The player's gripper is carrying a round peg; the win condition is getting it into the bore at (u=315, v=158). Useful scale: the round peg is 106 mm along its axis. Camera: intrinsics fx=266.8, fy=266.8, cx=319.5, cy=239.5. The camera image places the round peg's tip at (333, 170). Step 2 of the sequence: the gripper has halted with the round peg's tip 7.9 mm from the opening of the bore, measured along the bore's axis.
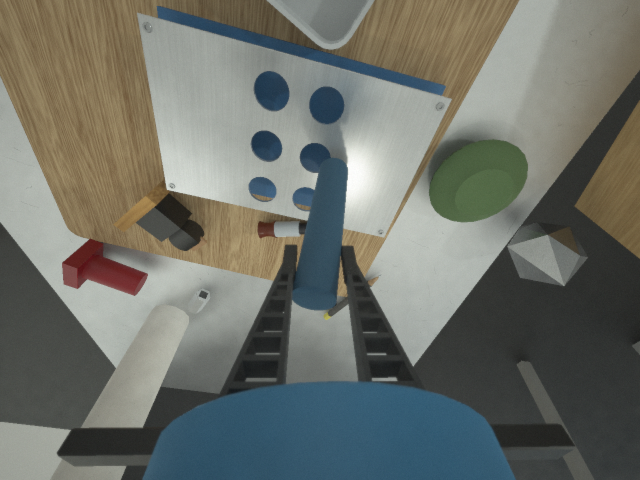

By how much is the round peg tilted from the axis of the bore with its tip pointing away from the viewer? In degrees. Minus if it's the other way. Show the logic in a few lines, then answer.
If it were straight, the round peg would be seen about 25° from end-on
It's seen about 33° from end-on
Its back end leans 33 - 25 = 8° away from the viewer, so its tip points toward the viewer
Answer: -8

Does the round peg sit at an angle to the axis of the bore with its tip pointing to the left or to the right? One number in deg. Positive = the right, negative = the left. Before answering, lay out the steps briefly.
Tip at (333, 170)
50 mm back along its center line: (326, 217)
If it were straight, that would be at (331, 208)
The difference has a component of 3.5 px to the left
At about 1.69 px/mm, that's 3.5 / 1.69 = 2.1 mm
Its back end leans asin(2.1 / 50) = 2° that way, so its tip points to the right
Answer: 2

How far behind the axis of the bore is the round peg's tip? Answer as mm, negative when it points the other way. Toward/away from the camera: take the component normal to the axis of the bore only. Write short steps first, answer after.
Tip at (333, 170), bore at (315, 158)
Gap along the axis ≈ 7.9 mm
Pushed straight in, it lands at (334, 166)
Its miss has a component of 5.3 px away from the viewer
Scale that way ≈ 1.28 px/mm
Offset = 5.3 / 1.28 = 4.1 mm
Answer: 4.1

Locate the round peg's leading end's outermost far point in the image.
(332, 182)

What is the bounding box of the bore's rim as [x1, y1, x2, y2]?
[299, 142, 330, 172]

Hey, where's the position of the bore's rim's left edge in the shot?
(299, 156)

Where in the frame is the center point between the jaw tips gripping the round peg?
(319, 249)

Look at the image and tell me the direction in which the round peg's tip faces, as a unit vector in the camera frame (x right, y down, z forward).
[0.12, -0.73, 0.67]
